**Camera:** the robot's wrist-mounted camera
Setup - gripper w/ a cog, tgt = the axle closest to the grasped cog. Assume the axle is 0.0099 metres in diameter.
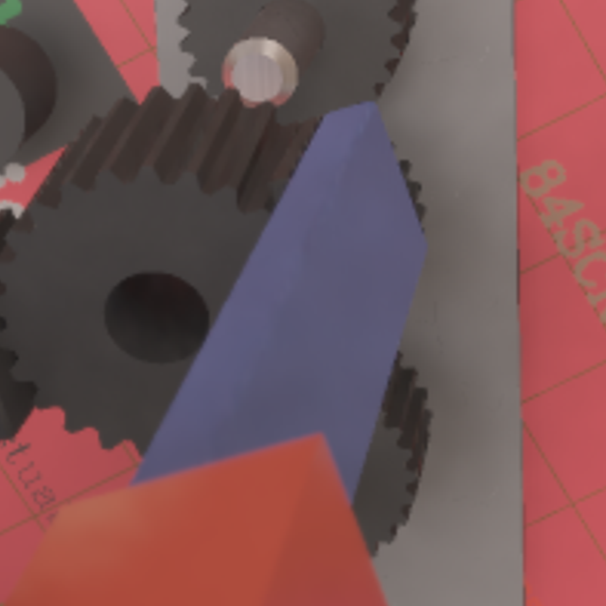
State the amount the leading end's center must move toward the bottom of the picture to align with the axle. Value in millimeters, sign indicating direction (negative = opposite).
-0.8

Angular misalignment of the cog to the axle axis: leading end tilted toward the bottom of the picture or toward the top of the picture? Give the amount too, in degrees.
up, 6°

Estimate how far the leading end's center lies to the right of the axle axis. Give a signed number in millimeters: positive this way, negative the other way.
4.0

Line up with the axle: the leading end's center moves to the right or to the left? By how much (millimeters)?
left, 4.0 mm
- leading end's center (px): (202, 221)
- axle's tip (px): (257, 77)
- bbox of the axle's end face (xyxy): [232, 53, 282, 101]
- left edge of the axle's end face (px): (232, 77)
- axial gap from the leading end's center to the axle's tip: 45.7 mm
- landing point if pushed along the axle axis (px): (288, 83)
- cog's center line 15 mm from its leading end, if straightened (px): (164, 282)
